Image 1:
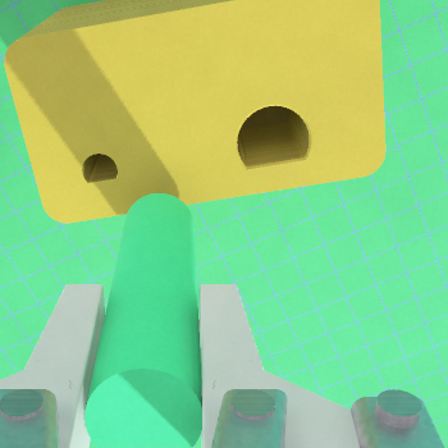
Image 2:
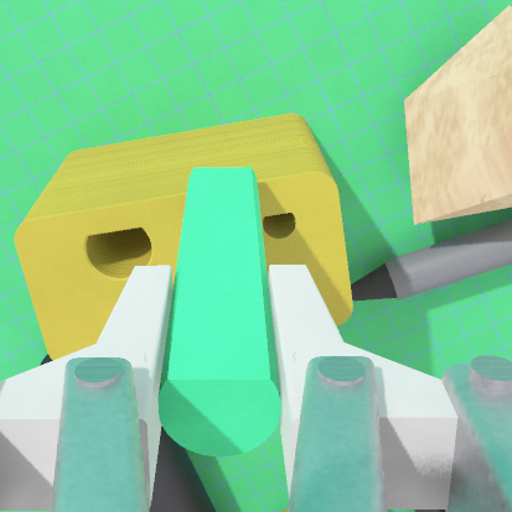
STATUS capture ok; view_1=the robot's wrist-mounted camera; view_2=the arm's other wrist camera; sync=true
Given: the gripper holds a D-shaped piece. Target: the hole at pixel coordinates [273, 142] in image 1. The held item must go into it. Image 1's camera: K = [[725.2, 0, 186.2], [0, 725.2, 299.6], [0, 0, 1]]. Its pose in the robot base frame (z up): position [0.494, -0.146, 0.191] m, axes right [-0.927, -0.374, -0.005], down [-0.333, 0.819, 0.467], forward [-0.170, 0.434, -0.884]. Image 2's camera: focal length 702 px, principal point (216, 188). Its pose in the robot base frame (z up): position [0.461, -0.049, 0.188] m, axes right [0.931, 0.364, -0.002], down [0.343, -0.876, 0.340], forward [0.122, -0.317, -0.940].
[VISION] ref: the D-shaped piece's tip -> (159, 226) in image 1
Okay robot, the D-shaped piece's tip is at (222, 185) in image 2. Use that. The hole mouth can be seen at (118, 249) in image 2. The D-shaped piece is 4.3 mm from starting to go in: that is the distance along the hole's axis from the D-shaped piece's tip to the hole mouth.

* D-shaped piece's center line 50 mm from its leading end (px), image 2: (220, 325)
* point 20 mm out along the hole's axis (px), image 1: (285, 175)

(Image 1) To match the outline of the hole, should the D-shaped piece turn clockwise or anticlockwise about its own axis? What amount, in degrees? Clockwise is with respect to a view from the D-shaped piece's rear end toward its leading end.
anticlockwise, 10 degrees

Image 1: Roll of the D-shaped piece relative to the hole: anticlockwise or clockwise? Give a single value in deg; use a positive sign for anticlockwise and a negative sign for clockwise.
-10
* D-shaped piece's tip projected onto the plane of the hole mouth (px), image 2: (222, 178)

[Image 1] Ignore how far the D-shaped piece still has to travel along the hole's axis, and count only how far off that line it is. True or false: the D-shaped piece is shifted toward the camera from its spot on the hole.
False

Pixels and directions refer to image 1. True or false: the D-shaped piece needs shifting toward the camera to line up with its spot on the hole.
True
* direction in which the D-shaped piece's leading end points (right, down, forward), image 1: [-0.01, -0.43, 0.90]
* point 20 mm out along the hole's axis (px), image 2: (104, 294)

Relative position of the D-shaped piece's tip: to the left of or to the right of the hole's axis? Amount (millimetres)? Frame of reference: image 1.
left, 23.9 mm
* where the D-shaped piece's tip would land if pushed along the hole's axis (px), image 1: (160, 218)

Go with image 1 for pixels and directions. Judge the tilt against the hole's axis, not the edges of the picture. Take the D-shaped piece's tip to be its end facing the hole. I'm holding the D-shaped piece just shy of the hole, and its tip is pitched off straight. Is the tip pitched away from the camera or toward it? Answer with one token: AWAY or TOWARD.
AWAY
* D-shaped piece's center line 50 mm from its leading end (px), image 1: (149, 349)
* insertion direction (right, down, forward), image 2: [0.00, -0.34, 0.94]

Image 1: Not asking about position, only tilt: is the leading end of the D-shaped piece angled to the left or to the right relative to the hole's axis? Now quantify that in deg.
left, 1 degree

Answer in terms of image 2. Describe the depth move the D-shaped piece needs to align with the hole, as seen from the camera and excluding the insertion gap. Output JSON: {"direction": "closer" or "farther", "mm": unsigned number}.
{"direction": "farther", "mm": 19.8}

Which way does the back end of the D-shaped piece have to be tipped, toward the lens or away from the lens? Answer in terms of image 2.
Toward the lens

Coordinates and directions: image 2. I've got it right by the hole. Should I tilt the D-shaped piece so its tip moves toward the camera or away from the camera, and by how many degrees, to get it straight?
Tip away from the camera, 2°
